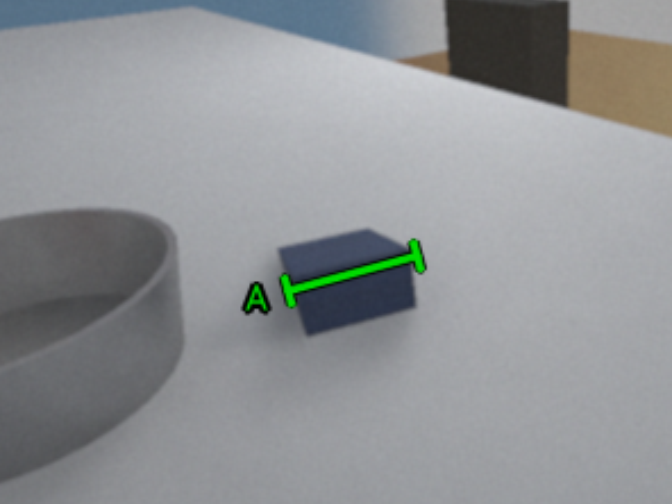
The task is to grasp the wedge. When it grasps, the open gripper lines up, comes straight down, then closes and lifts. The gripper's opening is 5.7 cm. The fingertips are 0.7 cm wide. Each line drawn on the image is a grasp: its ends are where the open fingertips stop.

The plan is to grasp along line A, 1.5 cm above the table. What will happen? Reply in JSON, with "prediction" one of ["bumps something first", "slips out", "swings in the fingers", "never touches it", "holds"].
{"prediction": "holds"}
